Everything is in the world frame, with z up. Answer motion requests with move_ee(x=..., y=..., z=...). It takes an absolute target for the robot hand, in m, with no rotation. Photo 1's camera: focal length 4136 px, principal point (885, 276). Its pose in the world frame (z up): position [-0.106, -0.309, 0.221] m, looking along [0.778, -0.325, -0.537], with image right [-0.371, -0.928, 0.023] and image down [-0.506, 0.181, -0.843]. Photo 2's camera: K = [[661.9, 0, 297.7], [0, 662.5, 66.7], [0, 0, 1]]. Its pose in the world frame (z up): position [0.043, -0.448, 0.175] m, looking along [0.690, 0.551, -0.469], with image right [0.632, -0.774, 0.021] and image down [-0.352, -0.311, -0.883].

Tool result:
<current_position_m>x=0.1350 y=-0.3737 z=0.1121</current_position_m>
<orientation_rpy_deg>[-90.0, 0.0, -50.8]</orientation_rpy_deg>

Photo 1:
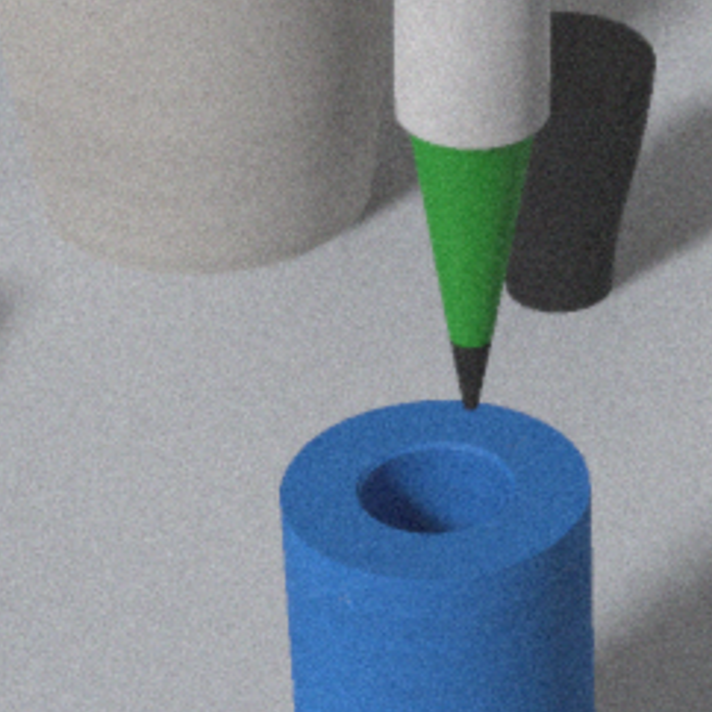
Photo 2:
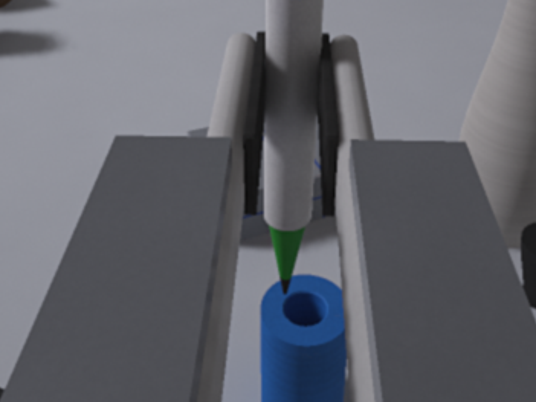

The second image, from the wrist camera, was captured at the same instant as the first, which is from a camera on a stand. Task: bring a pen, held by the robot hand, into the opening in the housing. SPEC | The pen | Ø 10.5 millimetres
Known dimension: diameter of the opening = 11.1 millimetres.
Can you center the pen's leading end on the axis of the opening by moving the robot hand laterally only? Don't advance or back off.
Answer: move_ee(x=0.1438, y=-0.3733, z=0.1121)
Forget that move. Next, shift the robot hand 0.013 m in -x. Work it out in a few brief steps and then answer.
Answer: Now at x=0.1350 y=-0.3737 z=0.1121
Move by x=-0.0130 y=0.0000 z=0.0000
x: 0.1350 - 0.0130 = 0.1220
y: -0.3737 + 0.0000 = -0.3737
z: 0.1121 + 0.0000 = 0.1121
Answer: move_ee(x=0.1220, y=-0.3737, z=0.1121)
